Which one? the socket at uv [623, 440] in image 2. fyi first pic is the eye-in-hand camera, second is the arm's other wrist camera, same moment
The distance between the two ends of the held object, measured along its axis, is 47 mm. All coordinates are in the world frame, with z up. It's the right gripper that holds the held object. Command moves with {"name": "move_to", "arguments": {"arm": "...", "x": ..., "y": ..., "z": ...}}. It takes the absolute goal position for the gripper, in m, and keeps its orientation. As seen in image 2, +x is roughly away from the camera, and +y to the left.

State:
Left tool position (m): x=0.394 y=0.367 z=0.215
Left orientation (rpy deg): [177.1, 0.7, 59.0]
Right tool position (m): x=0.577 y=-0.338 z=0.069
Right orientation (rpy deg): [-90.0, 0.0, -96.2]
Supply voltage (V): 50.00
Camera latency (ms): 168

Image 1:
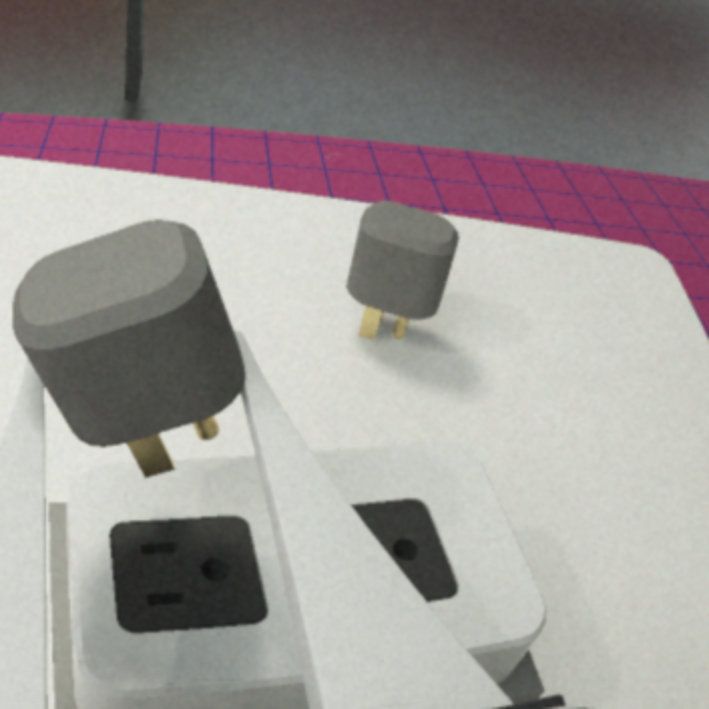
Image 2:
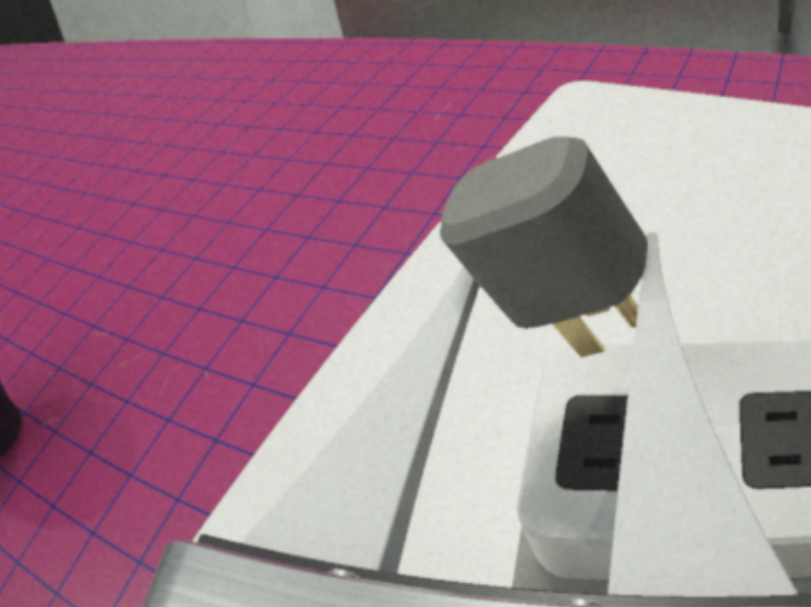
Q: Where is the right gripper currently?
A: x=0.577 y=-0.338 z=0.069
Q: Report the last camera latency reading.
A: 168 ms
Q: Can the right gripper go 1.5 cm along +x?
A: {"name": "move_to", "arguments": {"arm": "right", "x": 0.592, "y": -0.338, "z": 0.069}}
